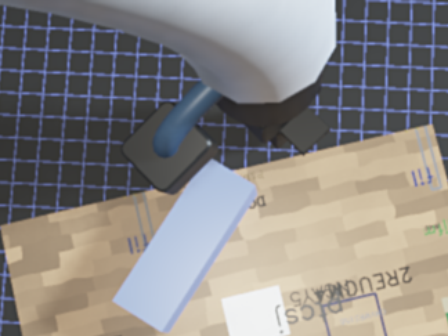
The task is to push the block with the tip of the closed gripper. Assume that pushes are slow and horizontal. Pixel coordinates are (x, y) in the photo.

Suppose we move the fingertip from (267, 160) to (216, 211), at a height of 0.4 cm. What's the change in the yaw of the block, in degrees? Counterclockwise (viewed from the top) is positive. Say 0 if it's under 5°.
0
